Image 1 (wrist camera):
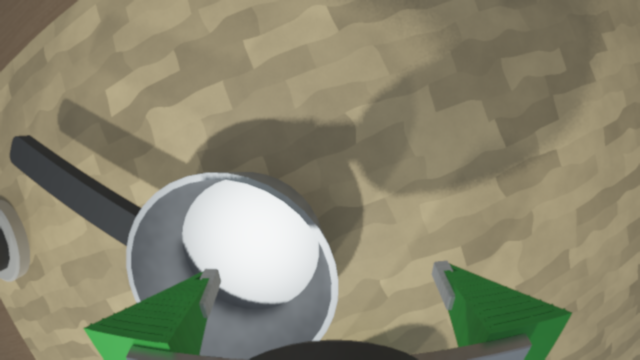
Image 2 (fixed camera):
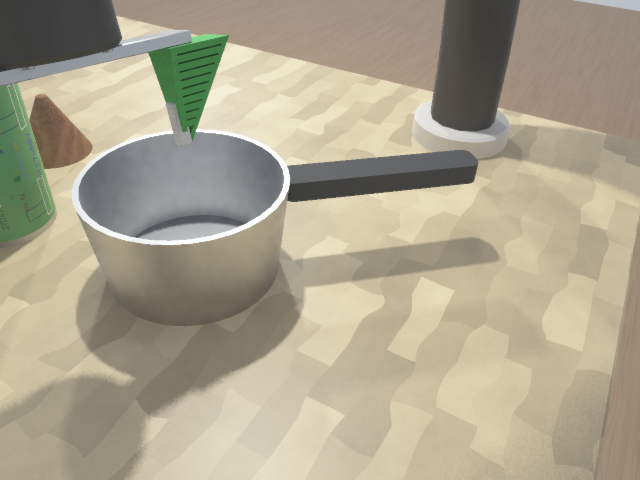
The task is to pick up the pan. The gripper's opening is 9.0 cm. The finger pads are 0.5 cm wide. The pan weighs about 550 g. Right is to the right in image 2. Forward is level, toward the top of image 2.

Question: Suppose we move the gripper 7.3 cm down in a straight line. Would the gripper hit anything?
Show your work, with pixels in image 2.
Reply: Path of the gripper's tip: [97, 173] to [123, 283]
Height above the table: 10.7 cm to 3.4 cm
Nothing is in the way.
Answer: No.
